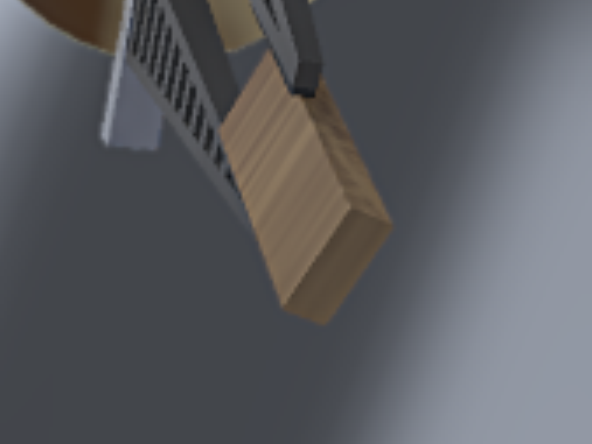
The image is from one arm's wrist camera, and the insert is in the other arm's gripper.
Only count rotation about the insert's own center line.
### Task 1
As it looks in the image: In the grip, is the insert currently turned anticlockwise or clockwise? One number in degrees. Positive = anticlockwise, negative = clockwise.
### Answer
-19
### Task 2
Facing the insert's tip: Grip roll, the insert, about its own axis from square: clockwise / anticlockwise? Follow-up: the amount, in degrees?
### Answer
Clockwise, 19°
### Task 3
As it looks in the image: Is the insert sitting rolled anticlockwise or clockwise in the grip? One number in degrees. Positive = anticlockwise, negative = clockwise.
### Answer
-19
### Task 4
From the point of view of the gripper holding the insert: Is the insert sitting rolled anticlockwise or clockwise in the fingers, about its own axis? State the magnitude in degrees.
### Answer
Anticlockwise, 19°
